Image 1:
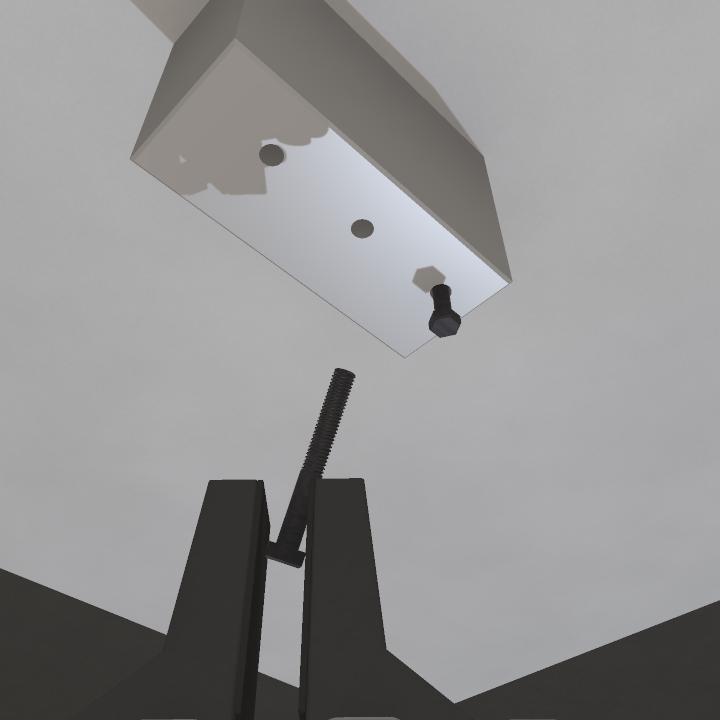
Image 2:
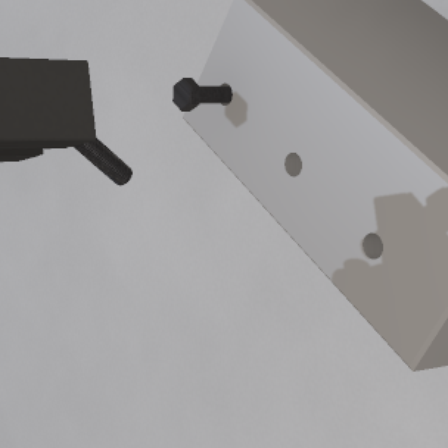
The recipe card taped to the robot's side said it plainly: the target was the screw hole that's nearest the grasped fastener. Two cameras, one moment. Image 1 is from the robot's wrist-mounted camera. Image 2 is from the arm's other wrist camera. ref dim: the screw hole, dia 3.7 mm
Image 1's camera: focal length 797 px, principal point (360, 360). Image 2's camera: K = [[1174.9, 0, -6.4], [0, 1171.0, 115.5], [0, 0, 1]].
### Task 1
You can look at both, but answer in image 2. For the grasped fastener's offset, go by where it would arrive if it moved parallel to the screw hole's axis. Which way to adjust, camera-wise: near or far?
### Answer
Far.

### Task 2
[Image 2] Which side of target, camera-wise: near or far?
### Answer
Near.

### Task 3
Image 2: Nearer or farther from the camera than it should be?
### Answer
nearer

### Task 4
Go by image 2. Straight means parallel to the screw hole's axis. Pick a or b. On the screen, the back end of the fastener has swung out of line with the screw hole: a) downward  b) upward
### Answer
b

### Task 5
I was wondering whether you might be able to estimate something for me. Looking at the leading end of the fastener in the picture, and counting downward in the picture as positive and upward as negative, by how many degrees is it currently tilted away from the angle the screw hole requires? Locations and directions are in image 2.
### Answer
+30°

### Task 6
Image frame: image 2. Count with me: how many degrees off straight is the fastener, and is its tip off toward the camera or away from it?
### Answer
18 degrees, away from the camera.

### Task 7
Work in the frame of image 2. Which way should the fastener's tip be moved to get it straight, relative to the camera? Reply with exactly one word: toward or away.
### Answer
toward

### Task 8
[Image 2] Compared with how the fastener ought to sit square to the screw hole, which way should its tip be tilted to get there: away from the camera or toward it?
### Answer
Toward it

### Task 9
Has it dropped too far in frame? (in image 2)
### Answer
Yes

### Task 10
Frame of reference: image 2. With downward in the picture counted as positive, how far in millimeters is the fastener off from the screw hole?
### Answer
+0.6 mm
